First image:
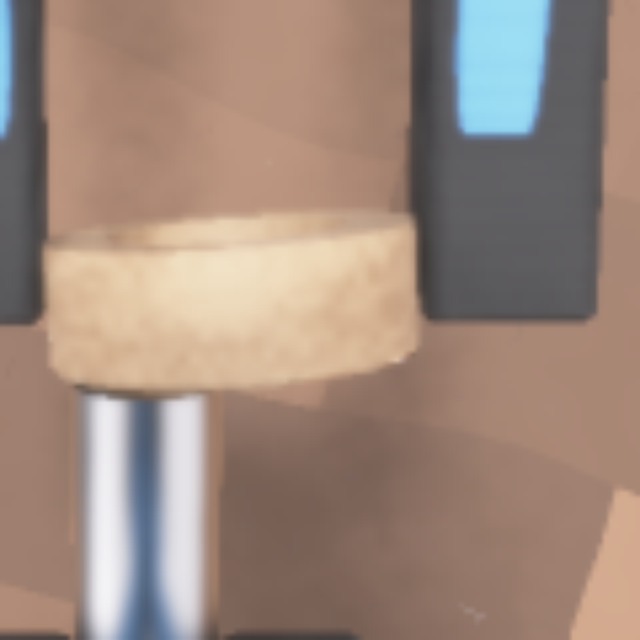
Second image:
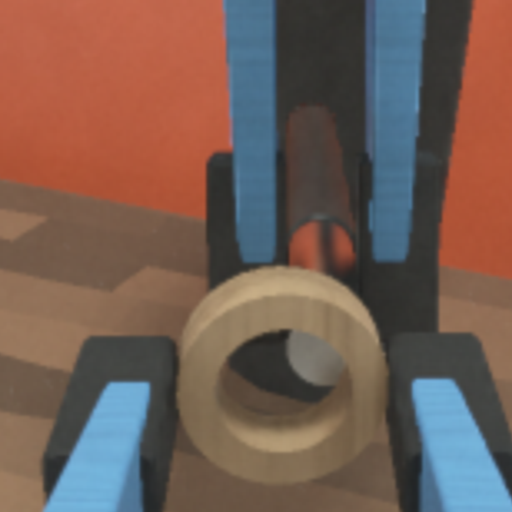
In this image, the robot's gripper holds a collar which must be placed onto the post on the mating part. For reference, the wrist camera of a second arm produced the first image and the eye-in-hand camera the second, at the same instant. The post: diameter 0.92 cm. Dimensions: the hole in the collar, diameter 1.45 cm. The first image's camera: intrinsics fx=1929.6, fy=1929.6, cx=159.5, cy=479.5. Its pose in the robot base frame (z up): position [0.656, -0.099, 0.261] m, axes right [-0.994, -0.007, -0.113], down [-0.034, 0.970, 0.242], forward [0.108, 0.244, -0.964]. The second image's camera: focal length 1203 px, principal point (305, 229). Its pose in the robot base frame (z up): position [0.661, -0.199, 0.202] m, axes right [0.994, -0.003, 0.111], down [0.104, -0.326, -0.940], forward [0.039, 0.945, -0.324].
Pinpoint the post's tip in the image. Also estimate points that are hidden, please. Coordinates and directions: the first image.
(146, 381)
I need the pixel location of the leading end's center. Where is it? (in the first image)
(234, 357)
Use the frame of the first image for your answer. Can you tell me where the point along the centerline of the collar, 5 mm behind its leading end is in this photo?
(229, 276)
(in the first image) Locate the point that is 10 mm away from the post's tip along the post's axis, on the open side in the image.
(145, 218)
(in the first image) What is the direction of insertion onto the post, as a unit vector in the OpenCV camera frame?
[0.00, 0.95, 0.30]
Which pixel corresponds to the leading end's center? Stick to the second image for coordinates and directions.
(279, 358)
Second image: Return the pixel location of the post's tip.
(327, 348)
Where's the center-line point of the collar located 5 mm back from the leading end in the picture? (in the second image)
(282, 379)
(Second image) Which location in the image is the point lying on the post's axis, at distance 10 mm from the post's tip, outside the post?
(330, 383)
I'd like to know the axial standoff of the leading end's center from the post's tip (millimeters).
1.3 mm
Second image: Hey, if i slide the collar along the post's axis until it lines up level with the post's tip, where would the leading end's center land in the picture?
(279, 354)
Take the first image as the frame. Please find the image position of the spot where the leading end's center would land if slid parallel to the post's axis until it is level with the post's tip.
(234, 378)
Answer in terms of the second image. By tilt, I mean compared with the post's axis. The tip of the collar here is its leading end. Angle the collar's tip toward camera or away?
away
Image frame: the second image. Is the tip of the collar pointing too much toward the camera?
Yes
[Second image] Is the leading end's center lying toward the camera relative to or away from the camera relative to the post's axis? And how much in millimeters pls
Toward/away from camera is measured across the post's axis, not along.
away, 0.6 mm
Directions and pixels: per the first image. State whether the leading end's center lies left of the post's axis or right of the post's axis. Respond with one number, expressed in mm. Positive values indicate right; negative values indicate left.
5.4
